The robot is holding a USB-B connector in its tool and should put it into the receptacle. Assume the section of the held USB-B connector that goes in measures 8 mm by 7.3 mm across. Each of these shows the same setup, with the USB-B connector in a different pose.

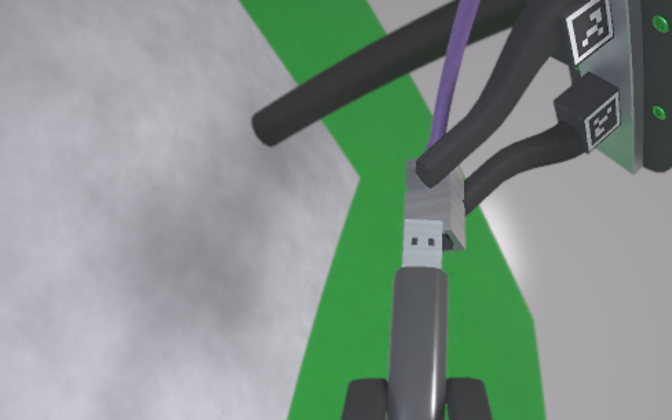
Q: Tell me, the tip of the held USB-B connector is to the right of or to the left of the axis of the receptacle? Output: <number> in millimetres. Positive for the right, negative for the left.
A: -2.7
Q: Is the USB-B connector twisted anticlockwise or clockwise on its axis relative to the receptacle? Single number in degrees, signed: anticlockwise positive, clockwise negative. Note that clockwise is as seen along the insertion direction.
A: -24
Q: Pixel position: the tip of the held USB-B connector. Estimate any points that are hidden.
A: (423, 227)
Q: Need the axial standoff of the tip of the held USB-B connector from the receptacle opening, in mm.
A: 0.3 mm

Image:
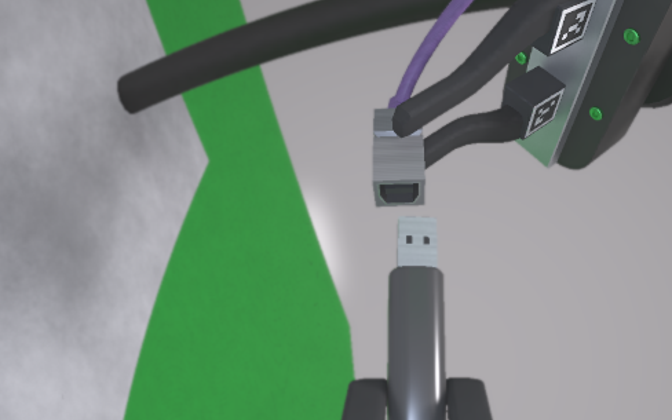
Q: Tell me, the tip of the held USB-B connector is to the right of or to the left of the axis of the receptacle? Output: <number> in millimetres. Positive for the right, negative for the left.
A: 3.5
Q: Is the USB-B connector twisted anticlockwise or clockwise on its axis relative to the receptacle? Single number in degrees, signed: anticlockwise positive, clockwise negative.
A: -6
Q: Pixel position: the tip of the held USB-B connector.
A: (415, 224)
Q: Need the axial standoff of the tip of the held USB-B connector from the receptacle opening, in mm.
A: 9.3 mm

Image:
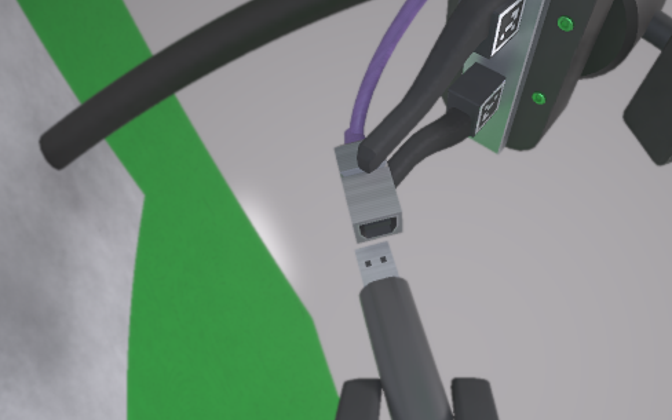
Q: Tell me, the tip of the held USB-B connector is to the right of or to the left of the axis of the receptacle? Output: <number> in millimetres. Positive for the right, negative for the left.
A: -2.8
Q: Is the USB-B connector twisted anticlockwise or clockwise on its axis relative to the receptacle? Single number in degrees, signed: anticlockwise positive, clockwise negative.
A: 0
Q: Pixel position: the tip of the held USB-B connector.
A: (373, 254)
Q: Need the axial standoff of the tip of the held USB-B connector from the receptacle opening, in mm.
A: 5.1 mm

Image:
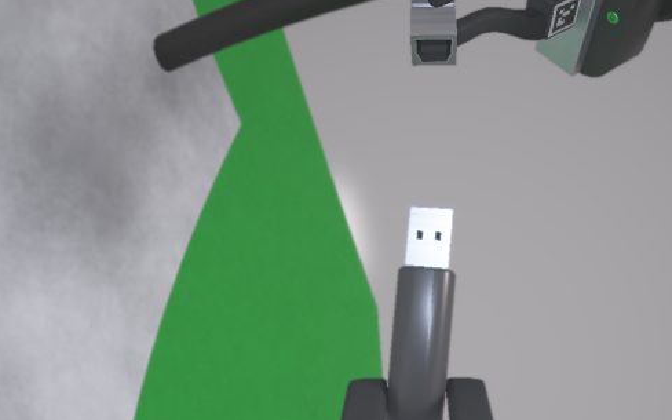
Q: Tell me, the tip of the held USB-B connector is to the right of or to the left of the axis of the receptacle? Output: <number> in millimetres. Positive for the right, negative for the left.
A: -0.9
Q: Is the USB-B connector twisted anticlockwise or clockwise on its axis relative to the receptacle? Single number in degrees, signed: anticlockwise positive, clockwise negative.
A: 3
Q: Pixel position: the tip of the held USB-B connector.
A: (433, 212)
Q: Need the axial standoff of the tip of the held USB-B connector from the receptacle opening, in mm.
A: 50.7 mm

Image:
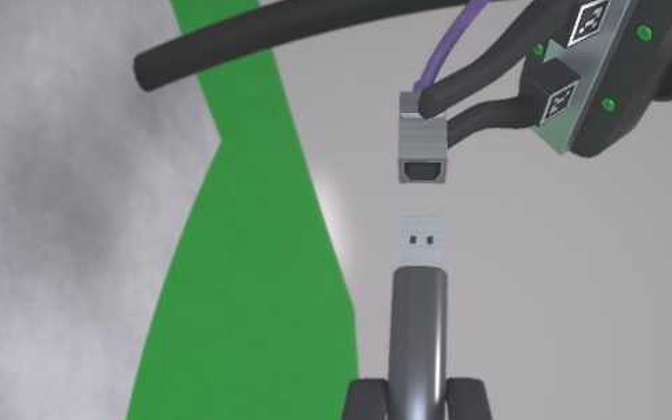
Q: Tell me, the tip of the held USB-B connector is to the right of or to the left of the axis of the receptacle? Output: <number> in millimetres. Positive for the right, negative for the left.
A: -0.1
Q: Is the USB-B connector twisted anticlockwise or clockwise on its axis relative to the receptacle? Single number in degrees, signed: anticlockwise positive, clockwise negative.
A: 0
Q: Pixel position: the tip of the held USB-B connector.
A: (422, 224)
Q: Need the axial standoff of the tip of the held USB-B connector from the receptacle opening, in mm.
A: 17.8 mm

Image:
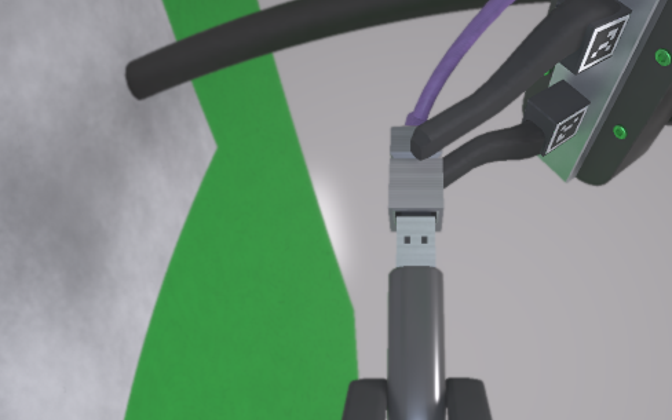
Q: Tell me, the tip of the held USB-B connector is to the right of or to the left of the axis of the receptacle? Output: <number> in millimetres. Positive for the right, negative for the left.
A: 0.0
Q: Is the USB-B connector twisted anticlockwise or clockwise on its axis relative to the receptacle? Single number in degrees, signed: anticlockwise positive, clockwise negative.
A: 0
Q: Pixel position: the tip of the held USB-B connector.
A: (415, 224)
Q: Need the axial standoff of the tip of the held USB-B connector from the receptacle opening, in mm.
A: 0.9 mm

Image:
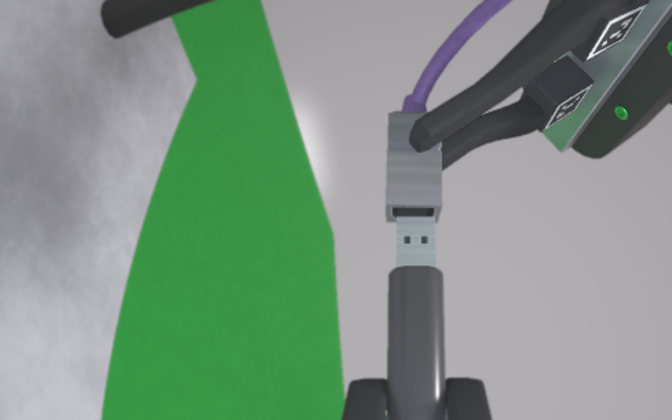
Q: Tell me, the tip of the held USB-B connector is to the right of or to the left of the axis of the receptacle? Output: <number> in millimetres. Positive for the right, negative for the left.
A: 0.7
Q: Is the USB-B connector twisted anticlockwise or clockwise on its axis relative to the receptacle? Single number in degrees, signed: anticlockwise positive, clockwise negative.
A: 3
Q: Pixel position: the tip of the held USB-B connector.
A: (415, 224)
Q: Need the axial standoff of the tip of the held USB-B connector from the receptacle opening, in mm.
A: 1.8 mm
